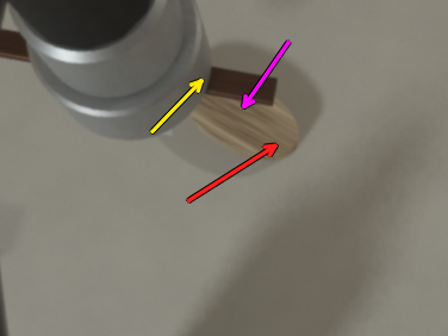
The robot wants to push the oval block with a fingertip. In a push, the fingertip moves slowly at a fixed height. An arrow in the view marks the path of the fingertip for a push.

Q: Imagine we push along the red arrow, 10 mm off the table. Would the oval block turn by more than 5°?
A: Yes
